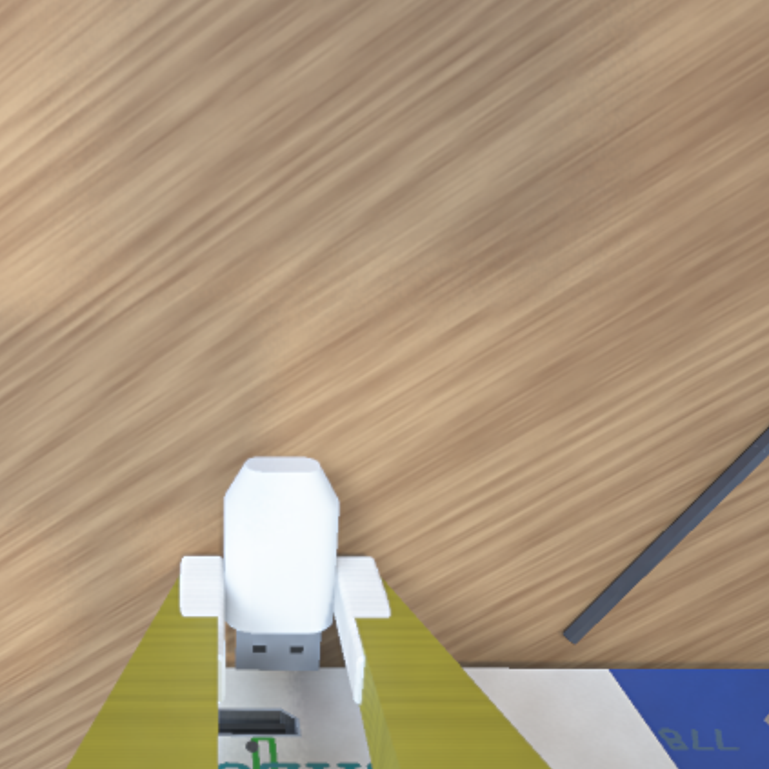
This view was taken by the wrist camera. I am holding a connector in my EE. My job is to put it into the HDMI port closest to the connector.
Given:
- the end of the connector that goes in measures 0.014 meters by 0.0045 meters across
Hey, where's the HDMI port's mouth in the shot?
[250, 722]

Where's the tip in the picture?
[276, 663]

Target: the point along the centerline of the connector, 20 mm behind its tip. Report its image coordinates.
[279, 557]

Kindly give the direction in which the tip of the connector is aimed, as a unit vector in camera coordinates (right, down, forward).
[0.00, 0.96, 0.29]

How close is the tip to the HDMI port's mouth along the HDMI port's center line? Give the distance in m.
0.004 m

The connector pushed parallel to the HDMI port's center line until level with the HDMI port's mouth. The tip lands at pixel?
[275, 681]

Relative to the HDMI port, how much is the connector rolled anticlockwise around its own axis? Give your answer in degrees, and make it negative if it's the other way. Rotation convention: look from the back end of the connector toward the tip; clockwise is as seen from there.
-0.5

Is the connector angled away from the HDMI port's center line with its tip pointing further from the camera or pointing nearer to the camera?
nearer

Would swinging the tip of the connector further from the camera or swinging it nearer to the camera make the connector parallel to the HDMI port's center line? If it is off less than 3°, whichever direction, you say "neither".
further

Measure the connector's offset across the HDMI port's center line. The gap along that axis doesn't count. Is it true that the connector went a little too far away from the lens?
Yes

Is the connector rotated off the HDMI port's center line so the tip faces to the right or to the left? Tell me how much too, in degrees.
0.0°
